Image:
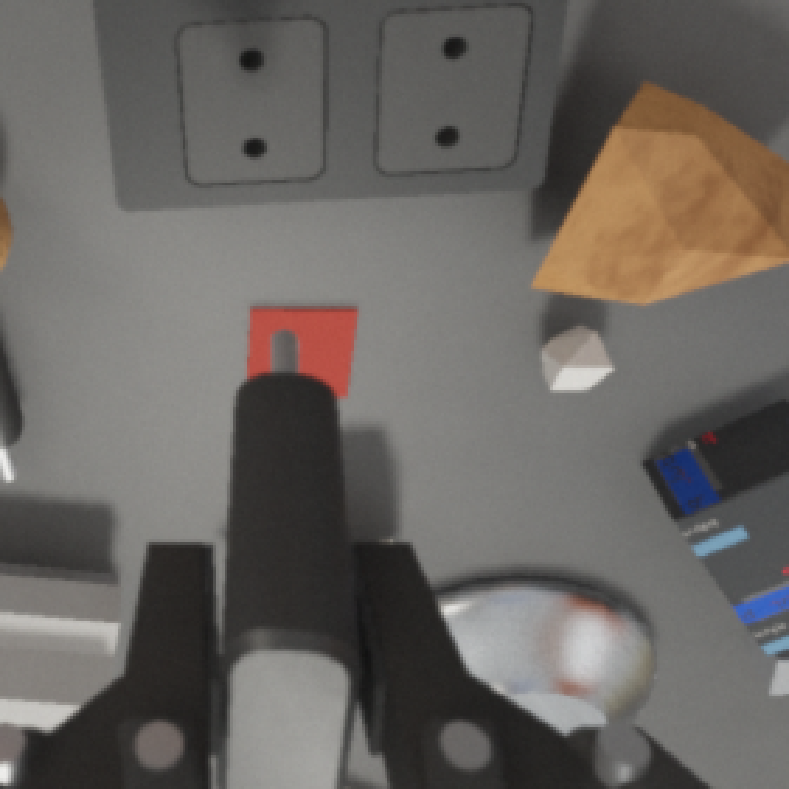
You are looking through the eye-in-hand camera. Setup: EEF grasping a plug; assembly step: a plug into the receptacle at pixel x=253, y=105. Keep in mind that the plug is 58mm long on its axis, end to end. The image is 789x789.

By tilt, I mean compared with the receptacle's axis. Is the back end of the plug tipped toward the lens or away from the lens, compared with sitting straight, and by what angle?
Toward the lens, 2°
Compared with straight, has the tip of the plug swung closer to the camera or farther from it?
farther
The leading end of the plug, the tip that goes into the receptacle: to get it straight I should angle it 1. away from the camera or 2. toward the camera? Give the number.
2
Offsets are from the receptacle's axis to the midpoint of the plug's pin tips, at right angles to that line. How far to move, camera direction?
28.6 mm toward the camera.
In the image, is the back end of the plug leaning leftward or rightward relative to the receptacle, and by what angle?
Leftward, 5°
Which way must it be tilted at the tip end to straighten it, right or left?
left
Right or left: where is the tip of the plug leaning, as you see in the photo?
right
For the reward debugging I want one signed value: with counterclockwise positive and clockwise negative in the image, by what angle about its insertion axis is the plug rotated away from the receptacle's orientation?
-4°
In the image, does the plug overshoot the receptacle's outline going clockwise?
Yes.
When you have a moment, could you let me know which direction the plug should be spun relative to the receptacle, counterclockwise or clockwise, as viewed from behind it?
Counterclockwise
